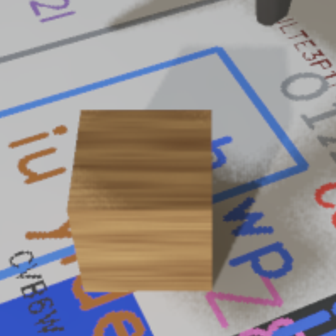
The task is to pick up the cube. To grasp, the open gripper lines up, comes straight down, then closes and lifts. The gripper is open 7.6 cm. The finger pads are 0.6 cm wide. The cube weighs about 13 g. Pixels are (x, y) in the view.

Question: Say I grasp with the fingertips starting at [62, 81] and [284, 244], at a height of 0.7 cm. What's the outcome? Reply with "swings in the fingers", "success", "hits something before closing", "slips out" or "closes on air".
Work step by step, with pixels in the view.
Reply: Way in: clear.
The fingers overlap it by 2.1 cm from their tips.
They meet a corner or a slope.
That's too steep for friction to hold.
Answer: slips out
